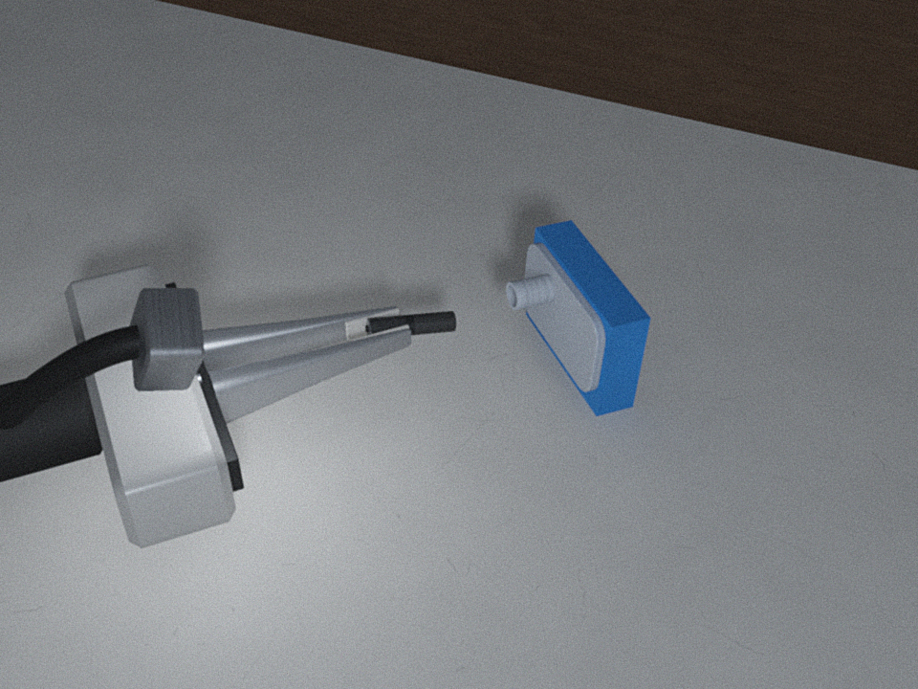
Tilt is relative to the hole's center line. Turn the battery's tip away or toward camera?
away

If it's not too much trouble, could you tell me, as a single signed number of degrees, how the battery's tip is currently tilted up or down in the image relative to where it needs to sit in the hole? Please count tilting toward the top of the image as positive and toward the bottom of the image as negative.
-7.4°

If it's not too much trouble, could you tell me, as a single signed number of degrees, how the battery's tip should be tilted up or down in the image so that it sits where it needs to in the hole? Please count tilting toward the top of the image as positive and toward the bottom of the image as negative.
+7.4°

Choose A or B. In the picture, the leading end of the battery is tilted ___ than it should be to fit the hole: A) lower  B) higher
A

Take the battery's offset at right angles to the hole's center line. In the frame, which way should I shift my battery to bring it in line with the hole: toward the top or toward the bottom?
top

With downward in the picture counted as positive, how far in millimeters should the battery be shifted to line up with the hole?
-6 mm
